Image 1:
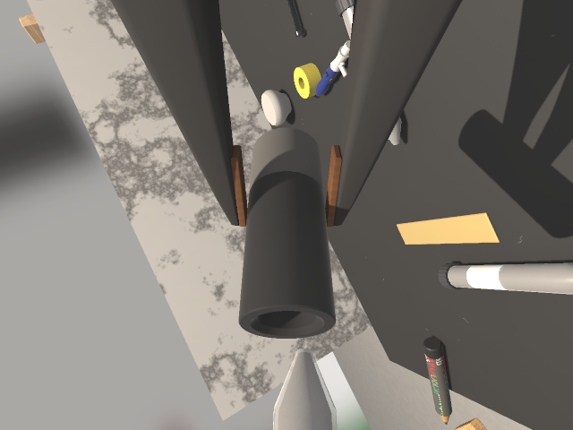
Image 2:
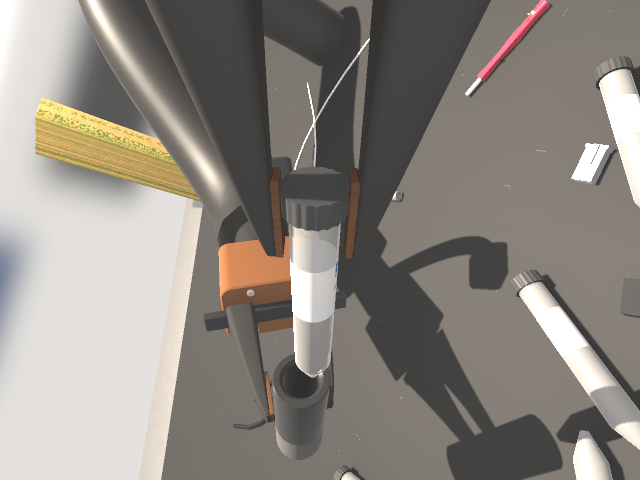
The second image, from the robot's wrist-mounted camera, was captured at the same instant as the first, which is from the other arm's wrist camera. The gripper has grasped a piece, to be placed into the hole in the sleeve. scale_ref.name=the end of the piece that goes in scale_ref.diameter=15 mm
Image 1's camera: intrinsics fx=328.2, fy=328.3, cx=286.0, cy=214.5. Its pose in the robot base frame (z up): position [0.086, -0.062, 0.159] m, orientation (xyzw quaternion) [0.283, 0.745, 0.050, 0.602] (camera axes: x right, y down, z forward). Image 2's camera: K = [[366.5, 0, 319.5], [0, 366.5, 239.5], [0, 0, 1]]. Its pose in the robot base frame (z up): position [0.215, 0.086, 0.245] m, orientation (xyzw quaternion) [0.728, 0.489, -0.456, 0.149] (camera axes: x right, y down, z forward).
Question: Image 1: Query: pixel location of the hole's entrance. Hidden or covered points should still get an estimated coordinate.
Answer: (287, 324)
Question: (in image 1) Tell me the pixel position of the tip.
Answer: (304, 350)
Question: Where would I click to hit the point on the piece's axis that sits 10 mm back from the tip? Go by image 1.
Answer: (304, 392)
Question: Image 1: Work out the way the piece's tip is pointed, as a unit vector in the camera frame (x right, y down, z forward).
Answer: [0.03, -0.79, 0.61]
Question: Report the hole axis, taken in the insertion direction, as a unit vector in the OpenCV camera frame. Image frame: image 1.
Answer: [-0.01, -0.80, 0.60]
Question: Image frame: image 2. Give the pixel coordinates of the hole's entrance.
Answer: (301, 378)
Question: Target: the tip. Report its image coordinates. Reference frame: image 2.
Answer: (312, 373)
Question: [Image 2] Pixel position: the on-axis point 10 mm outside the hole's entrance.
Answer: (302, 367)
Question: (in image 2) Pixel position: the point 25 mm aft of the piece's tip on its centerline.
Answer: (313, 342)
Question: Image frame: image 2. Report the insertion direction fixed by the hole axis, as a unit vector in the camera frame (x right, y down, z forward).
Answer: [-0.05, 0.74, 0.67]
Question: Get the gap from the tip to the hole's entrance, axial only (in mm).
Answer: 6
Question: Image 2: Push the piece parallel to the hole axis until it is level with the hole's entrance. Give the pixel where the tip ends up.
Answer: (312, 380)
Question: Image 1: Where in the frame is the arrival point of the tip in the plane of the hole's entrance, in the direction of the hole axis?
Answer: (303, 326)
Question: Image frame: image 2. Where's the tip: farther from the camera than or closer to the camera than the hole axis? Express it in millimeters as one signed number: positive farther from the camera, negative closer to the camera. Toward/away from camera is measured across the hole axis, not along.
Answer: -1
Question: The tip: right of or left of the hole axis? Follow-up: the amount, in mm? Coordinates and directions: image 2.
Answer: 5 mm right
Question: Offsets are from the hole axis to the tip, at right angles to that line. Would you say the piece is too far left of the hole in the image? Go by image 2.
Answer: No
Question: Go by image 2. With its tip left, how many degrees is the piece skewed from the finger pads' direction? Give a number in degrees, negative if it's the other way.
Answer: 0
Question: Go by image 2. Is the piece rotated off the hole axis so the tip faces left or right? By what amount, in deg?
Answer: 2° right
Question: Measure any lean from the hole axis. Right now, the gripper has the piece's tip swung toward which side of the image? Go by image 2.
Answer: Right
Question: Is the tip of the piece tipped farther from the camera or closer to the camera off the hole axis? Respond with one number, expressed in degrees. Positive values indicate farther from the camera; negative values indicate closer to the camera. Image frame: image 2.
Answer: 0
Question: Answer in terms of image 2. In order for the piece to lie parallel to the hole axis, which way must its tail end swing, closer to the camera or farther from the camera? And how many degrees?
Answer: 0°
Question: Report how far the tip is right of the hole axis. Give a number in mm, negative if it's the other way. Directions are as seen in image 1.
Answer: +4
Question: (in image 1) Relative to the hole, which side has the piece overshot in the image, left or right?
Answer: Right
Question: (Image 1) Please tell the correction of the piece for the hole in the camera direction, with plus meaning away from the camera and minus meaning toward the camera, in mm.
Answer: -2 mm
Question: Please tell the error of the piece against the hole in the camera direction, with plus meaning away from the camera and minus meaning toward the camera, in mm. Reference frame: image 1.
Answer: +2 mm
